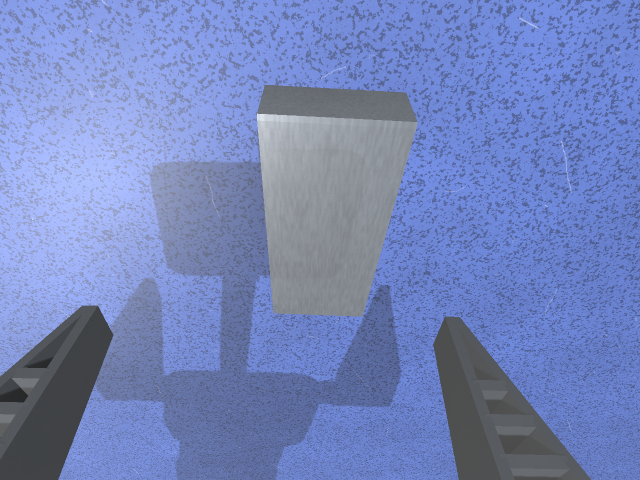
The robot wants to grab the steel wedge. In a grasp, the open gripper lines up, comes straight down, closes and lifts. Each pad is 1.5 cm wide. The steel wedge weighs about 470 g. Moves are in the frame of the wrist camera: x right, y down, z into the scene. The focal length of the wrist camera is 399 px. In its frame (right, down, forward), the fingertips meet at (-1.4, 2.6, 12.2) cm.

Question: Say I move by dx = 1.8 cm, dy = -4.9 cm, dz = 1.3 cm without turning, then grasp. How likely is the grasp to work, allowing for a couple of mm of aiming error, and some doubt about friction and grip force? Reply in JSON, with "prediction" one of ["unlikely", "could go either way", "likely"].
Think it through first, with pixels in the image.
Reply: Open fingertips: (181, 168) and (481, 180)
Their height above the table: 1.0 cm
Way in: clear.
The fingers overlap it by 0.8 cm from their tips.
Width at the pads: 4.4 cm
Once gripped, the pads press on it head-on.
Weight: about 470 g
Center of mass: (327, 208), 1.7 cm horizontally from the middle of where it's gripped
The pads can hold that.
Answer: {"prediction": "likely"}

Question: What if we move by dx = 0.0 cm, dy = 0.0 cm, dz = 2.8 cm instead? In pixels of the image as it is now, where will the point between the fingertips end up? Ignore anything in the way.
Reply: (282, 309)

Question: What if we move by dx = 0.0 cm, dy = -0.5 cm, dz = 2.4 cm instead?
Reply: (281, 297)
